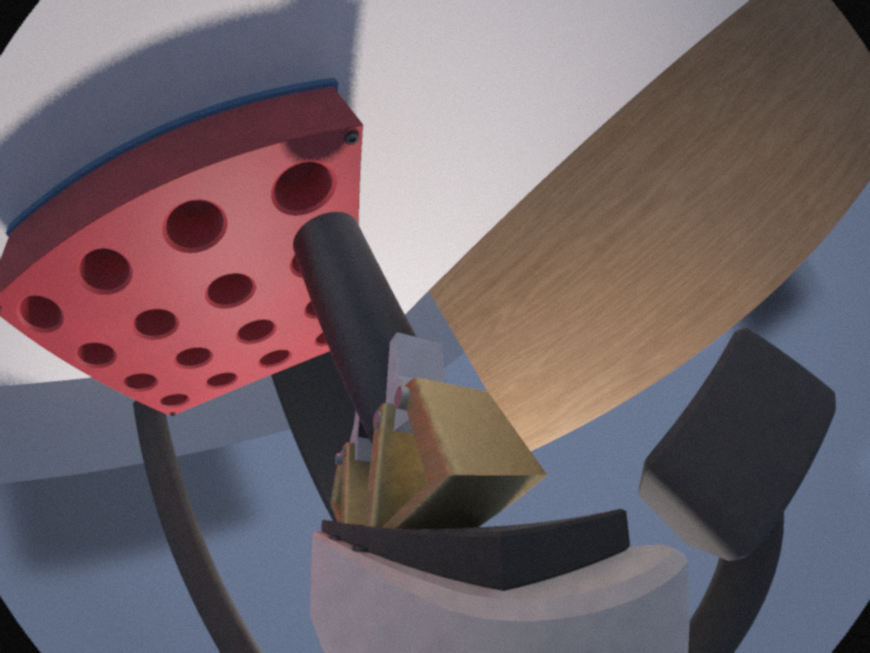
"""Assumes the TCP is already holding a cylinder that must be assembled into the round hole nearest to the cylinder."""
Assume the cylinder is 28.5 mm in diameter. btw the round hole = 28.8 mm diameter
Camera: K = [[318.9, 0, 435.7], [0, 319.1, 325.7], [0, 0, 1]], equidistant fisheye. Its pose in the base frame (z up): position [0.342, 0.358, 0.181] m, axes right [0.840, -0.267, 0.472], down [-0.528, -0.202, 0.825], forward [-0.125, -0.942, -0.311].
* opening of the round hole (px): (304, 189)
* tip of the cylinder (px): (326, 238)
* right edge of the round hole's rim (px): (332, 177)
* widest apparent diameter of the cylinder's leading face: 70 px
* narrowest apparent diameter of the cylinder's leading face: 44 px
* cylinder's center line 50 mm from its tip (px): (373, 344)
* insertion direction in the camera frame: [-0.47, -0.82, 0.31]
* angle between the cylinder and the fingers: 31°
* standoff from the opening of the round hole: 34 mm
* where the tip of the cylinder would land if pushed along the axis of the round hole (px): (306, 189)

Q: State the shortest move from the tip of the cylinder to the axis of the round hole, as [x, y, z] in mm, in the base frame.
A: [-0.5, 0.9, 0.0]

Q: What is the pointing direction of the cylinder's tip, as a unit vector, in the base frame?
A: [0.01, 0.01, -1.00]

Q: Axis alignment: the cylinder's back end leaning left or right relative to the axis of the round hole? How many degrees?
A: 0°

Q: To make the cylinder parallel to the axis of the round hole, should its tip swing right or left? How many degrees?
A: 0°

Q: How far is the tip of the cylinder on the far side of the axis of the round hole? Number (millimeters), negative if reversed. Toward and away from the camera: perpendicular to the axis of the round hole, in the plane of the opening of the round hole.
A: 1
